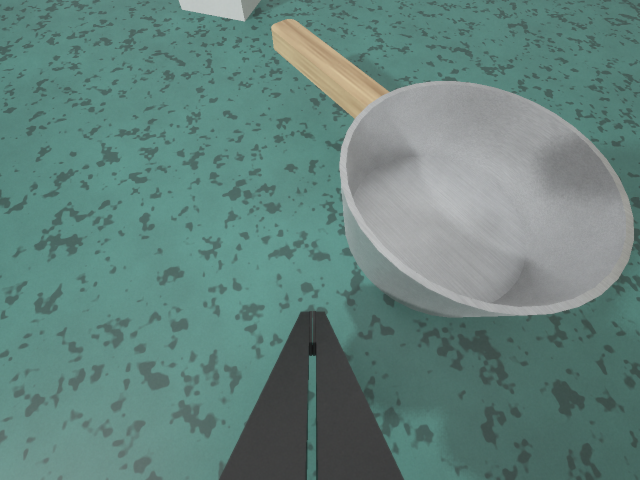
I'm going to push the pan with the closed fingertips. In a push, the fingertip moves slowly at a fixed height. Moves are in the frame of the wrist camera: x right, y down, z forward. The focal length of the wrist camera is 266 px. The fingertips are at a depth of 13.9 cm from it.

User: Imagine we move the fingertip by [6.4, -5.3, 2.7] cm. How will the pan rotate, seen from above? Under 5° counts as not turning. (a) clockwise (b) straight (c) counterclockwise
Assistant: b

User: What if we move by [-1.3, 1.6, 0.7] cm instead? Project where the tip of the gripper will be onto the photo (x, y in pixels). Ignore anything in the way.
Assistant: [288, 342]

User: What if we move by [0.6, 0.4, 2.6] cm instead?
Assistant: [323, 310]

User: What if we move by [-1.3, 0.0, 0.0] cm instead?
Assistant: [288, 317]

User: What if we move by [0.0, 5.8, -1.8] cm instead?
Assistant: [311, 455]
